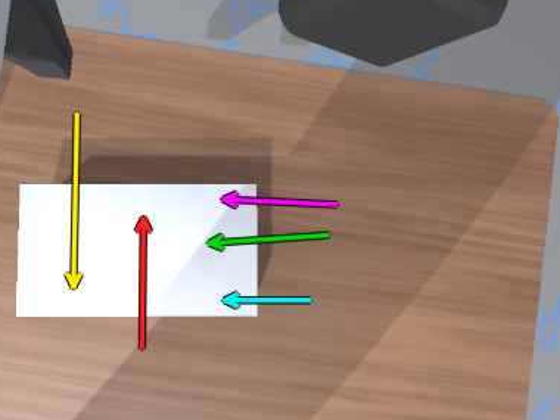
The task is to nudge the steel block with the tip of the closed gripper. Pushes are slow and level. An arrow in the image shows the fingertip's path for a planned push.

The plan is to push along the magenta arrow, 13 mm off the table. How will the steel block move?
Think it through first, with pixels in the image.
The push goes from (335, 204) to (223, 199).
In the image, it goes mostly left.
The center of mass is at (144, 249).
The push's line passes above the center of mass.
Pushing left, above the center of mass, turns it counterclockwise.
Answer: It slides, and turns counterclockwise by about 10° (seen from above).
